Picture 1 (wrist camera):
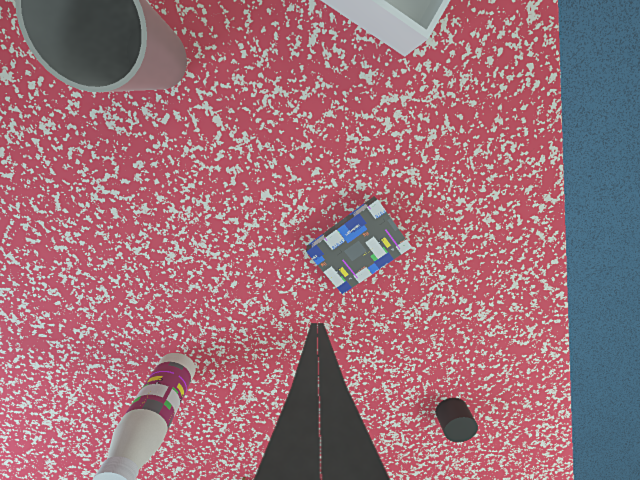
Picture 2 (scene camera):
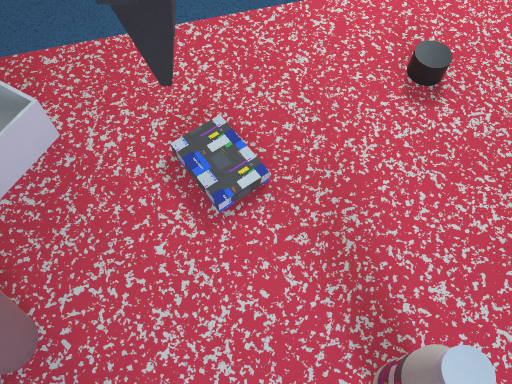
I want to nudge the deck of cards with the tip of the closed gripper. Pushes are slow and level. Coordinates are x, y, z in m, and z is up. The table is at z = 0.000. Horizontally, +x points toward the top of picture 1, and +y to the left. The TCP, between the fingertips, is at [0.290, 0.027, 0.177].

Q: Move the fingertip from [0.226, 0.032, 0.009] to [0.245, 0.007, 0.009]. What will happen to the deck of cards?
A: It slides along with almost no turn.
